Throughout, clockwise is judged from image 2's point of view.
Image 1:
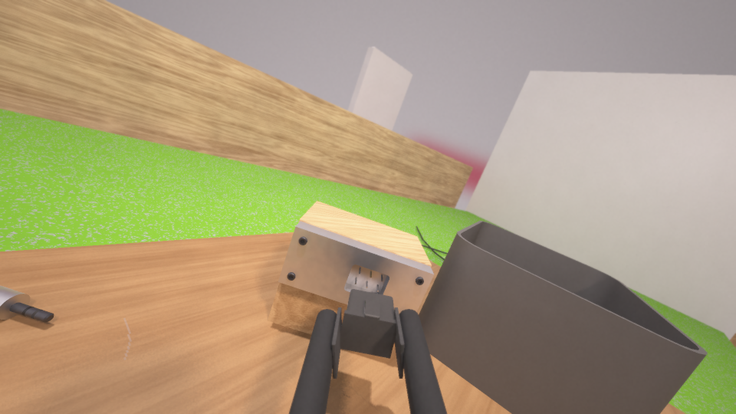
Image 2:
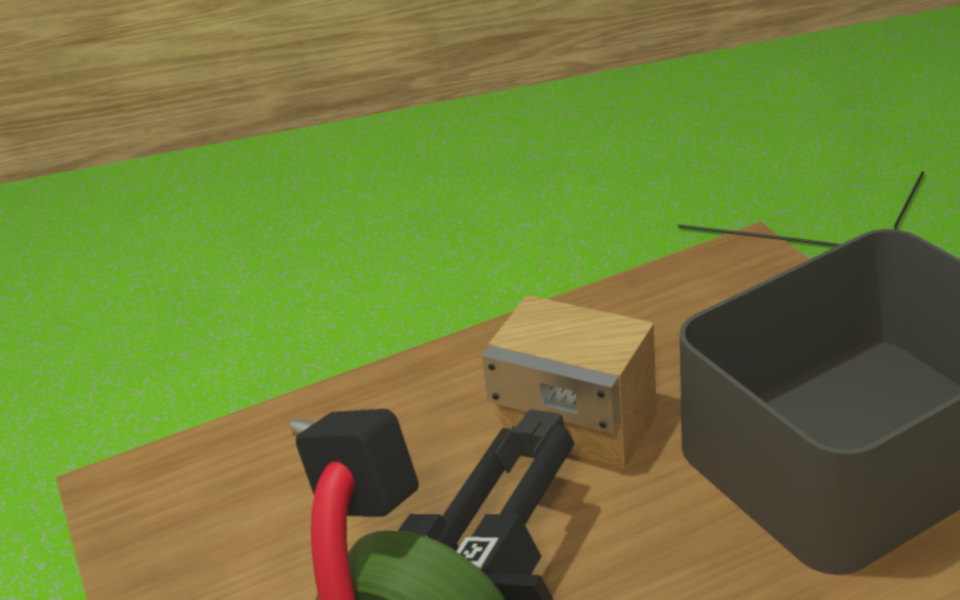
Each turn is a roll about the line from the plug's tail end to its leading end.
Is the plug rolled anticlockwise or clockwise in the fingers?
Clockwise

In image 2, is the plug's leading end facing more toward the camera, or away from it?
Away

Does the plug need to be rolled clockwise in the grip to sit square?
No
